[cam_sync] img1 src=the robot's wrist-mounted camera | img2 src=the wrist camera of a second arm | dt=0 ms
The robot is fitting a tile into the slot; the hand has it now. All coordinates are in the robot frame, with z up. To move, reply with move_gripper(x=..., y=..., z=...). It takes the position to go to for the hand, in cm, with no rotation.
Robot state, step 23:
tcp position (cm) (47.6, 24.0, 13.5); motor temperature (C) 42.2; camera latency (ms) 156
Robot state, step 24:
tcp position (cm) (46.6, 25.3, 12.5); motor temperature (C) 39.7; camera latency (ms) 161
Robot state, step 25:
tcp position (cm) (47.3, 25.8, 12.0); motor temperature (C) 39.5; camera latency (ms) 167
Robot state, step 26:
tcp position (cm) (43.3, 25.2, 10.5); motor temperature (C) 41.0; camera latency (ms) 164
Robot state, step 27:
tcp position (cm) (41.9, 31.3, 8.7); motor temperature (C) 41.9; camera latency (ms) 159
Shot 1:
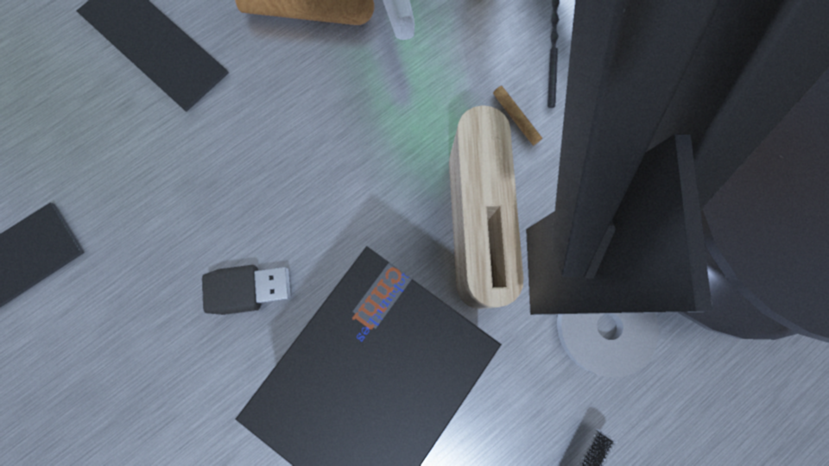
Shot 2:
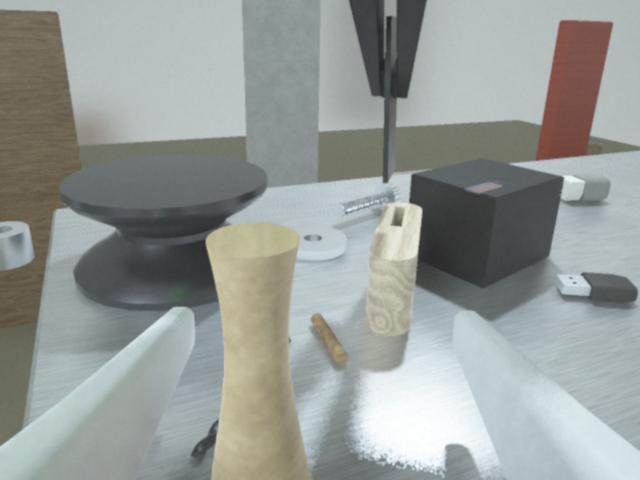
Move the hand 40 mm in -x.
move_gripper(x=37.9, y=31.3, z=8.7)
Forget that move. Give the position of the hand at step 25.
(47.3, 25.8, 12.0)
